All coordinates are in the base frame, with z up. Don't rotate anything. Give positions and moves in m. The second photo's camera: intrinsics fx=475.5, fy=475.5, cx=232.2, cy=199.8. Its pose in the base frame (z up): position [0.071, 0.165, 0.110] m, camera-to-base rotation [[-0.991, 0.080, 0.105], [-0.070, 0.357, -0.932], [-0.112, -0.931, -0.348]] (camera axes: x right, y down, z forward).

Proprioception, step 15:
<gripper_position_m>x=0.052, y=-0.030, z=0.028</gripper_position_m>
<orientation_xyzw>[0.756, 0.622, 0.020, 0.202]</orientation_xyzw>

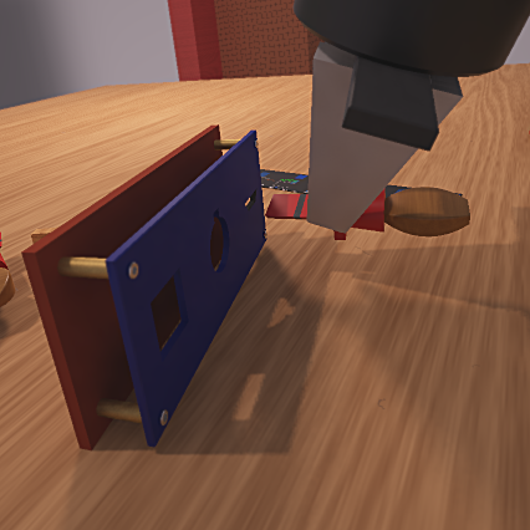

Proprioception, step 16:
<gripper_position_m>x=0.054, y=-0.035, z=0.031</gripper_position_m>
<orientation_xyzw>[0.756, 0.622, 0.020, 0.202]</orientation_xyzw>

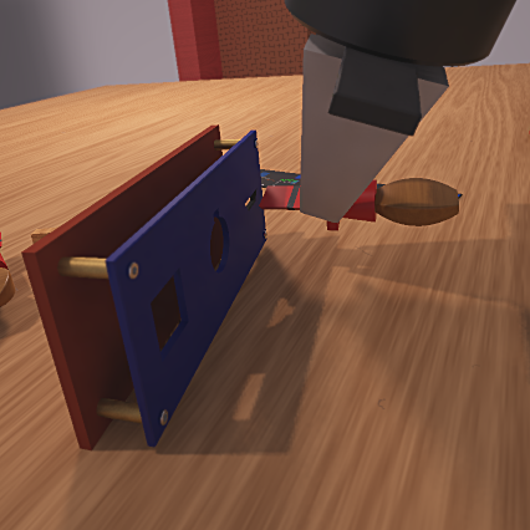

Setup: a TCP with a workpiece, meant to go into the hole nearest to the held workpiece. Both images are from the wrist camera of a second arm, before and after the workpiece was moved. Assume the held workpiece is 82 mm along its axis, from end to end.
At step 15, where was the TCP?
x=0.052, y=-0.030, z=0.028

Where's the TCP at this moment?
x=0.054, y=-0.035, z=0.031
